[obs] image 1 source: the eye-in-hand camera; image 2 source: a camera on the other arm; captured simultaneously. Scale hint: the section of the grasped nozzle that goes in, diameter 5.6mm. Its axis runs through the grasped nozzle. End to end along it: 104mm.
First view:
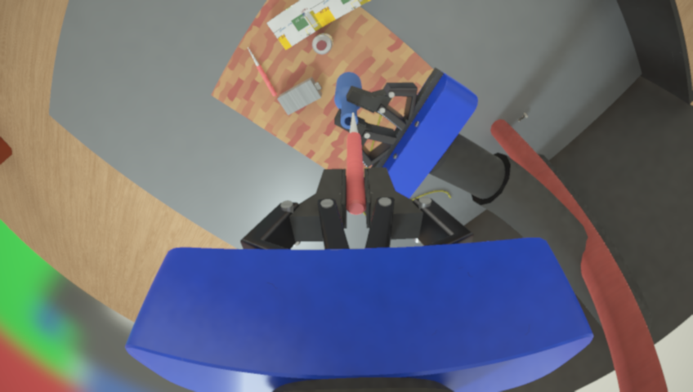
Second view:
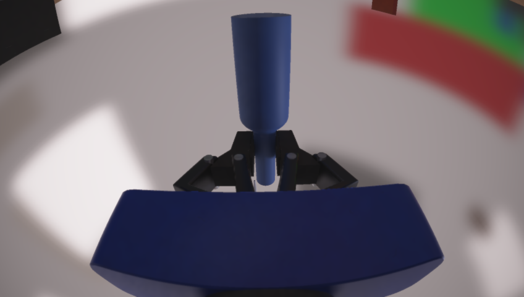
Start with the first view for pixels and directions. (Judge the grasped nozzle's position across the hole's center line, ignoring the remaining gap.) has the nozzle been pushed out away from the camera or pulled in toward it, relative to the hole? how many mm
pulled in toward the camera, 7.2 mm

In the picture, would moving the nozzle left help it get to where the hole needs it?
Yes

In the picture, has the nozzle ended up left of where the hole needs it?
No

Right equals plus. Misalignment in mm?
3.0 mm
